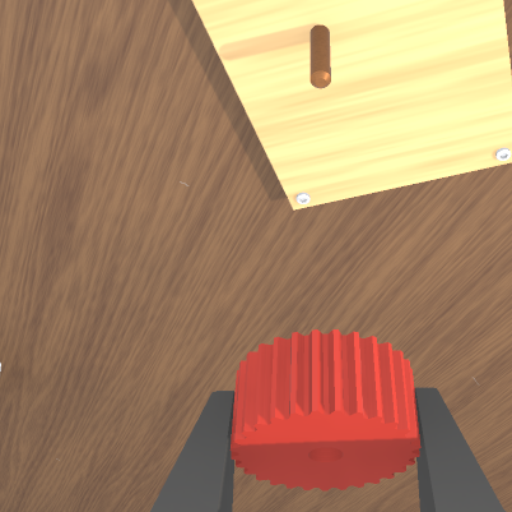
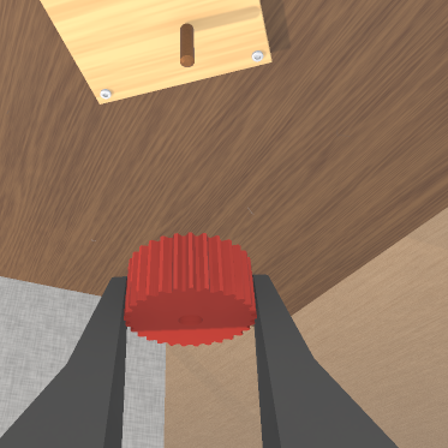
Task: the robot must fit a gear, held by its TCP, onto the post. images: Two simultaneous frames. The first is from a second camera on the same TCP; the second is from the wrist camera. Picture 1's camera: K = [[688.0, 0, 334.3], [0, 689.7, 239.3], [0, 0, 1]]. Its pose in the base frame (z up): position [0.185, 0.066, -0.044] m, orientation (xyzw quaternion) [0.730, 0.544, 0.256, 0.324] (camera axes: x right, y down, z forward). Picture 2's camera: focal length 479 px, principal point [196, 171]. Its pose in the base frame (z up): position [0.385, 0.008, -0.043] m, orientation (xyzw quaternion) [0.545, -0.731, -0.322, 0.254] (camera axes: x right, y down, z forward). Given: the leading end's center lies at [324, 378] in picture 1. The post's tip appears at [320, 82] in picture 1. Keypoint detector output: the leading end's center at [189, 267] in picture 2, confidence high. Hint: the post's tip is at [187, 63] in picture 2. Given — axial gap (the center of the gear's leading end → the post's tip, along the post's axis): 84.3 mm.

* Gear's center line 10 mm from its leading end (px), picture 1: [325, 432]
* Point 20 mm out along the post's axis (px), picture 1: [321, 134]
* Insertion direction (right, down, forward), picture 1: [-0.02, -0.75, 0.66]
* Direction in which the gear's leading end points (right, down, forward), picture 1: [-0.02, -0.76, 0.65]
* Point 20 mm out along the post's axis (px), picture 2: [187, 99]
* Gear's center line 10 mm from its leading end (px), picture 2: [190, 305]
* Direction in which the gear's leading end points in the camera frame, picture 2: [-0.02, -0.74, 0.67]
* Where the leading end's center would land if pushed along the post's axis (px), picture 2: [187, 63]
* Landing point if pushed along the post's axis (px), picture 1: [320, 82]
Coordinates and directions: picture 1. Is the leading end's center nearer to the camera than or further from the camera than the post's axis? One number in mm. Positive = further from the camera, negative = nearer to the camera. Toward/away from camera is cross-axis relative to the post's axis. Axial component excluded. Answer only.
0.0
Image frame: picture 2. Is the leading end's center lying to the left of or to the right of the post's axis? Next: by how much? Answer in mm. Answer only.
0.0 mm
